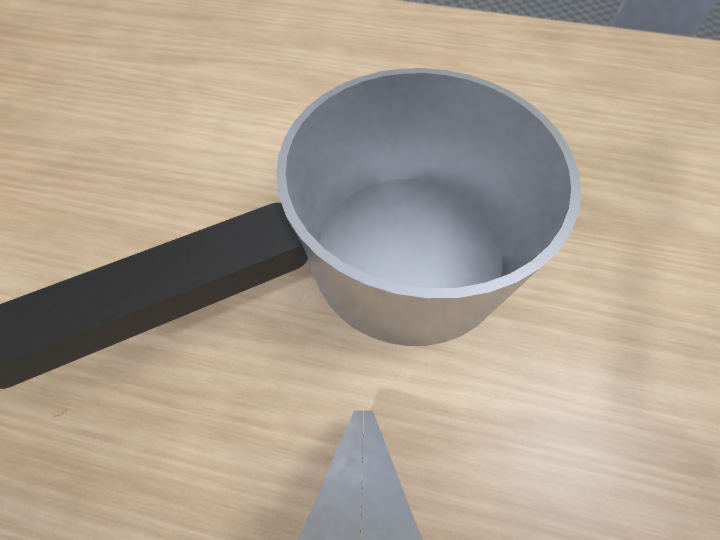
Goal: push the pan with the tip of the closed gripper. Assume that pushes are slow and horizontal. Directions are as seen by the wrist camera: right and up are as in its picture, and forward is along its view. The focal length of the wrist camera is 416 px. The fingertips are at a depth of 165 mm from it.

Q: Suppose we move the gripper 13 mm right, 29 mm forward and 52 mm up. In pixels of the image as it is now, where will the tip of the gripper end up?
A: (391, 286)

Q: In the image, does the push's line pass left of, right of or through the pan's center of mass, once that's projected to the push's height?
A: Through it

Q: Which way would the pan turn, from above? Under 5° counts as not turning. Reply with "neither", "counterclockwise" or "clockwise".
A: neither
